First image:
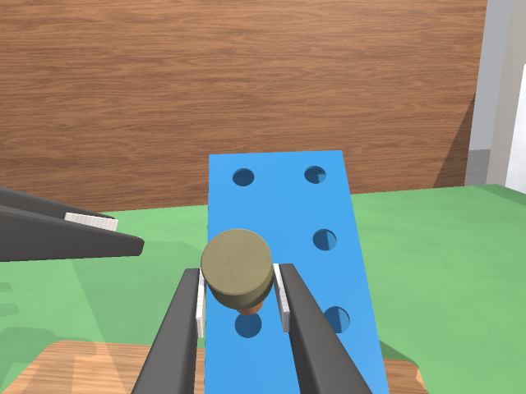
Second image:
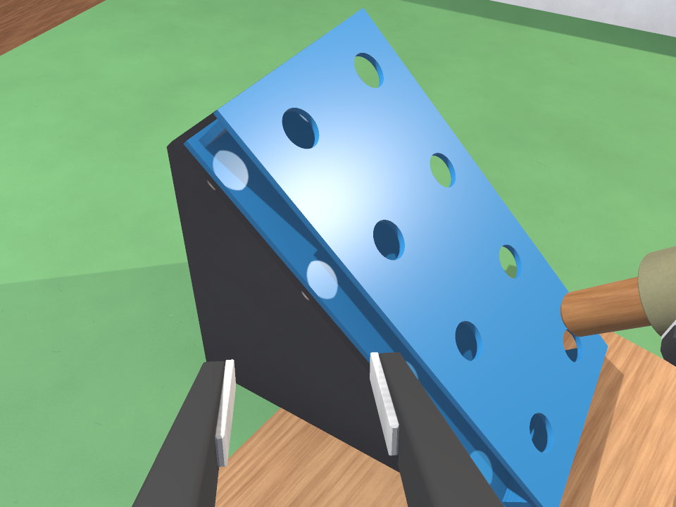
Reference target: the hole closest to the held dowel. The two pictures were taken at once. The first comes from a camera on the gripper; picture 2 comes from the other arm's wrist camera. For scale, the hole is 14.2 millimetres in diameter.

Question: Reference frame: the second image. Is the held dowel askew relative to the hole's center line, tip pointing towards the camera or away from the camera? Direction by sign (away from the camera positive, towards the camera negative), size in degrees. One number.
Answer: 4
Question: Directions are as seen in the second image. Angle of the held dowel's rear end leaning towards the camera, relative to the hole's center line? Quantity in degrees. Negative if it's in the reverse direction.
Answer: 4
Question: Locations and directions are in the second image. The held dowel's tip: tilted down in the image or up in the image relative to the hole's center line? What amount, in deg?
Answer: 2° up
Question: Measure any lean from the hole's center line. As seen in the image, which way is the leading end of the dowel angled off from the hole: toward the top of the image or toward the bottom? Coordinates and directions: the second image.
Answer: top
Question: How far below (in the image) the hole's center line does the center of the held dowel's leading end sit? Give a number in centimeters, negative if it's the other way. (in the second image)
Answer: -0.05
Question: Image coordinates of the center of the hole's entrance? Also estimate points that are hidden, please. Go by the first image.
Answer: (248, 323)
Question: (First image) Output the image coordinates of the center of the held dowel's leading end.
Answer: (248, 300)
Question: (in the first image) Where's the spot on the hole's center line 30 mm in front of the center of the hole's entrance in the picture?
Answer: (247, 307)
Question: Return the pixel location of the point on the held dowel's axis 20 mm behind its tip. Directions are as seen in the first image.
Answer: (243, 285)
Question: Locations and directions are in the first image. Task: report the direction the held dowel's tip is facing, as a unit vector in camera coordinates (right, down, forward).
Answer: [0.06, 0.53, 0.85]
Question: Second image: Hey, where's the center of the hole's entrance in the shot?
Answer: (469, 340)
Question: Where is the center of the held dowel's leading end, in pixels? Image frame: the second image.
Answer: (570, 315)
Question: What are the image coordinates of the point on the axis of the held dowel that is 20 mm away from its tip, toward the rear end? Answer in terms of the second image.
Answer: (633, 303)
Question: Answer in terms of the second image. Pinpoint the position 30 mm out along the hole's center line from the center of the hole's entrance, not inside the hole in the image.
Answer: (542, 323)
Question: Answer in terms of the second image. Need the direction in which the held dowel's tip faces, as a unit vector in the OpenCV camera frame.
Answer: [-0.56, 0.25, 0.79]
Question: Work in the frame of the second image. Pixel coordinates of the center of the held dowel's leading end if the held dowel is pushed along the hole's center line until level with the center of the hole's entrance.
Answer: (469, 339)
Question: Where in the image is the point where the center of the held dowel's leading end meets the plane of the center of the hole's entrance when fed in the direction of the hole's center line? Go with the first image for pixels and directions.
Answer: (249, 323)
